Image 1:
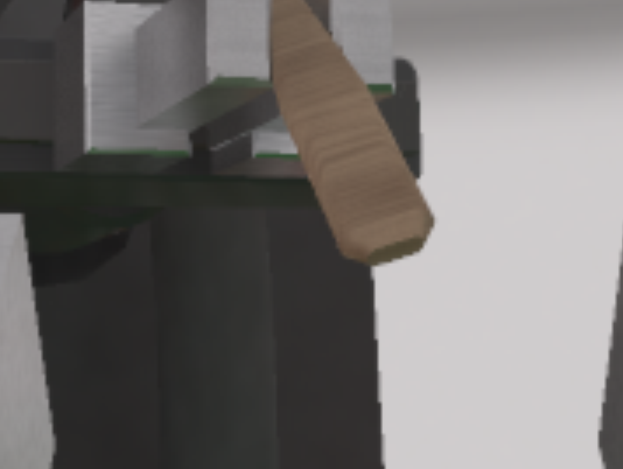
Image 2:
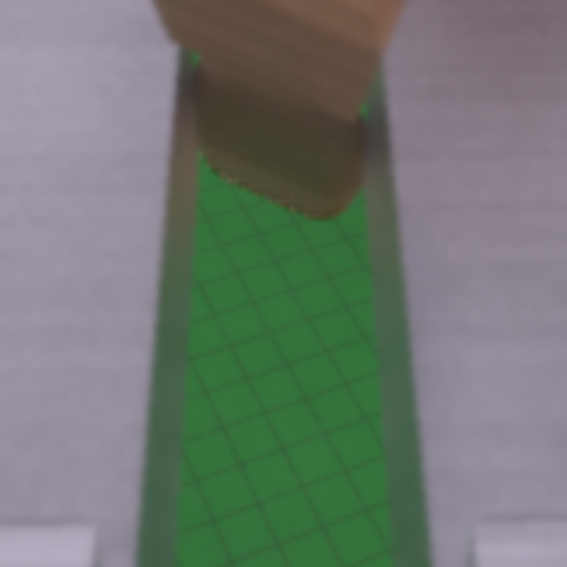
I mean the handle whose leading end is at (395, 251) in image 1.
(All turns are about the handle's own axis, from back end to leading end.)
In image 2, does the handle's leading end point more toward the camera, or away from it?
away
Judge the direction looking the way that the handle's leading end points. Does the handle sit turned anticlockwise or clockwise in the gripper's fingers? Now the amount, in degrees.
24 deg clockwise
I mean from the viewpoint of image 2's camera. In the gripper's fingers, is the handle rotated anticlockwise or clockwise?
clockwise
